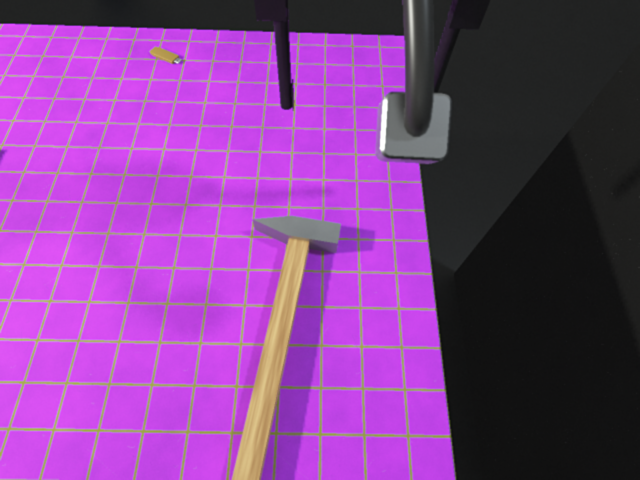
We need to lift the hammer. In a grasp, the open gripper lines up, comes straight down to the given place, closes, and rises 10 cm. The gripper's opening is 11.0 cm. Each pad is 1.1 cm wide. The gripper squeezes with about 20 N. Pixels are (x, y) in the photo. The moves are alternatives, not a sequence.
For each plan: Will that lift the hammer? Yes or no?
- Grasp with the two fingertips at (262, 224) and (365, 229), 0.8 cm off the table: No
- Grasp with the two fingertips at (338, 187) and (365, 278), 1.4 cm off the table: No
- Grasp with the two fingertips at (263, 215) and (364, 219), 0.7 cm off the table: No
